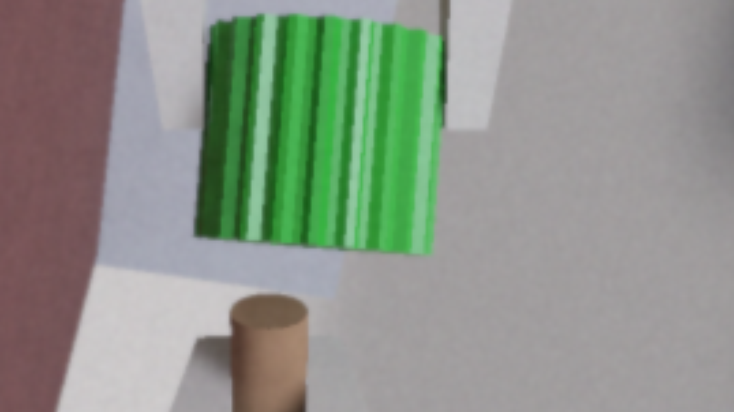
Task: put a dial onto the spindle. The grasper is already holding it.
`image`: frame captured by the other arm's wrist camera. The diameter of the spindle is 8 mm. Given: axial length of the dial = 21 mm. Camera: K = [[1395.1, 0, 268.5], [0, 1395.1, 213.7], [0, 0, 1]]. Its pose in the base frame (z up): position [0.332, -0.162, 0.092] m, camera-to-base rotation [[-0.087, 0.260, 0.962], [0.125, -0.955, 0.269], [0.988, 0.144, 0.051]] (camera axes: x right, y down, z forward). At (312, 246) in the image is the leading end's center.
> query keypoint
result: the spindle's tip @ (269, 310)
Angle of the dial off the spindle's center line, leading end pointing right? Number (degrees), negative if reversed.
-4

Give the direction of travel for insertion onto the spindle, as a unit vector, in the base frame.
[0.62, -0.77, 0.15]

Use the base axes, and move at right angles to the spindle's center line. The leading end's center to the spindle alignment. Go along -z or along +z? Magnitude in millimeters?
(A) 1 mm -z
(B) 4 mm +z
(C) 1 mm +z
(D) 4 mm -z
D

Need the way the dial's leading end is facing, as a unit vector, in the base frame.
[0.23, -0.97, 0.07]

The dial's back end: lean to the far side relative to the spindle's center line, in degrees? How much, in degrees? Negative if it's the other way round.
26

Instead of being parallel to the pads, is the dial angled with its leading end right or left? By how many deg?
4° left

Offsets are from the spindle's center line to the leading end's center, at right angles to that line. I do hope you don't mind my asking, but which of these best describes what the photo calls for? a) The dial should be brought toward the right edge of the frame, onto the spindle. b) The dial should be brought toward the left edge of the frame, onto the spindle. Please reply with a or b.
b

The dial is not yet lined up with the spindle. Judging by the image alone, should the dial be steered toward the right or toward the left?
Toward the left

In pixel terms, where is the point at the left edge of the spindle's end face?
(229, 310)

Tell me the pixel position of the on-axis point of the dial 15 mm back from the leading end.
(323, 96)

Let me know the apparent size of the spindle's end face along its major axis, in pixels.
78

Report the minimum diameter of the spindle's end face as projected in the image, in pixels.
36

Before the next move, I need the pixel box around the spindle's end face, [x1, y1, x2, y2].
[230, 293, 307, 329]

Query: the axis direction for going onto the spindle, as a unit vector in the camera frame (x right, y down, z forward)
[0.00, 0.92, 0.40]

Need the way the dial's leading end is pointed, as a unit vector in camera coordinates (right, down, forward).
[-0.08, 1.00, -0.04]

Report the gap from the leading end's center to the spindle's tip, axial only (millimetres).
7

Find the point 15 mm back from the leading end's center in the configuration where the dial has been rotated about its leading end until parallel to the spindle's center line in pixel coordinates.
(314, 103)

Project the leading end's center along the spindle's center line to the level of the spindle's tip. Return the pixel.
(311, 311)
